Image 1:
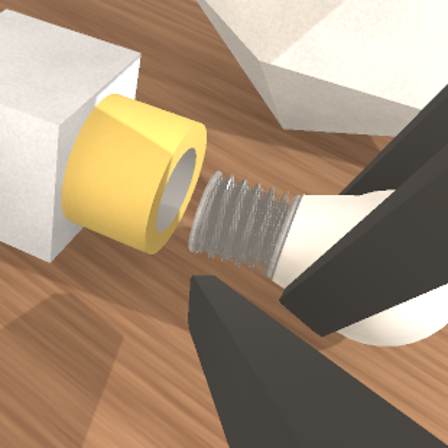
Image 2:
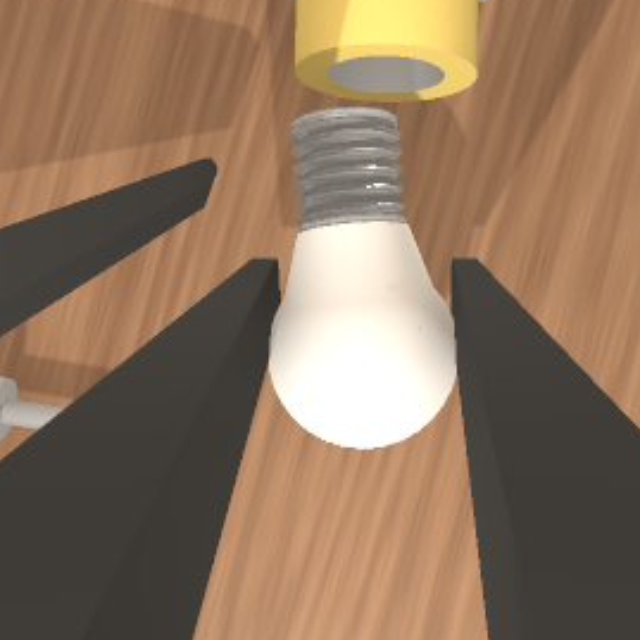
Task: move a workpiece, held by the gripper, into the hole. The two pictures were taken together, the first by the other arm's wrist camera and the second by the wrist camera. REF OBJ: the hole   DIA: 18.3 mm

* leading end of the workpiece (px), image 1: (202, 211)
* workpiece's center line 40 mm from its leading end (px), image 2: (366, 383)
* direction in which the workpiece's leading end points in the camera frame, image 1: [-0.91, -0.34, 0.26]
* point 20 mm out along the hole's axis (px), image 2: (384, 202)
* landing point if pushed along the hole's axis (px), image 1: (165, 196)
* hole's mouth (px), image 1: (176, 190)
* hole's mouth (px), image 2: (386, 75)

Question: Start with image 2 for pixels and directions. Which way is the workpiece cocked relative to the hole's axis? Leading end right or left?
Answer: left

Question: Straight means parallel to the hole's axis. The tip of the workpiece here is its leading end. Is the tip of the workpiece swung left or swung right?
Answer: It's swung left.
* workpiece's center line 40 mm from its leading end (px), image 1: (411, 277)

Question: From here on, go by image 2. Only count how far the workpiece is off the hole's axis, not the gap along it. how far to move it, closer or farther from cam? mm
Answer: farther, 2.2 mm

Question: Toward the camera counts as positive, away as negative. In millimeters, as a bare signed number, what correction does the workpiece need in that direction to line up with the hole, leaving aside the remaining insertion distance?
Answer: -2.2
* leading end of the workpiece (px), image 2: (343, 121)
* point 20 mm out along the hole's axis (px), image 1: (268, 226)
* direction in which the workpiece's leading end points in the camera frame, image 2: [-0.09, -0.99, 0.06]

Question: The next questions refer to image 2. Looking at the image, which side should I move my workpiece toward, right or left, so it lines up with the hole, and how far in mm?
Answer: Right, 6.4 mm

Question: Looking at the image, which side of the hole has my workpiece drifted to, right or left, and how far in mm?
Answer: Left, 6.4 mm
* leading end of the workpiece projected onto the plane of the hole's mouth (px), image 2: (344, 70)

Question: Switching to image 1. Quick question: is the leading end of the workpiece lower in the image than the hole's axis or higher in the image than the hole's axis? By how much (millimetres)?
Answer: lower, 1.9 mm

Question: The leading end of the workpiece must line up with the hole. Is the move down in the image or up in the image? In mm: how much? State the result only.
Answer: up, 1.9 mm

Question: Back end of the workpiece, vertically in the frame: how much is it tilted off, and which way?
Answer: 3.7°, up

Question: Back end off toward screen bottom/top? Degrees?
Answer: Toward screen top, 3.7°
